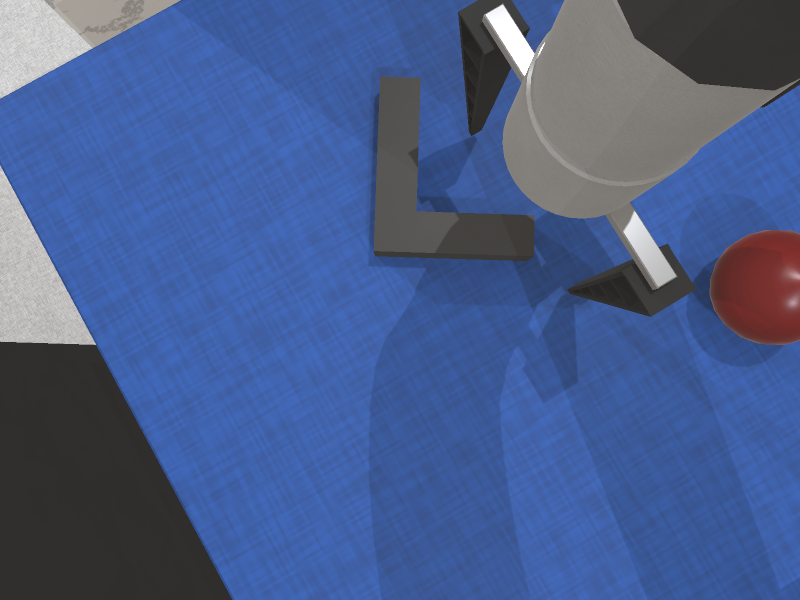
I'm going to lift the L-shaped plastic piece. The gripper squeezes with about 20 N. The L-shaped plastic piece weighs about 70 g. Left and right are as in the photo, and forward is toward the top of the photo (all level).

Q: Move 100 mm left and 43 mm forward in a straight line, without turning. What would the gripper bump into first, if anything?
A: The L-shaped plastic piece
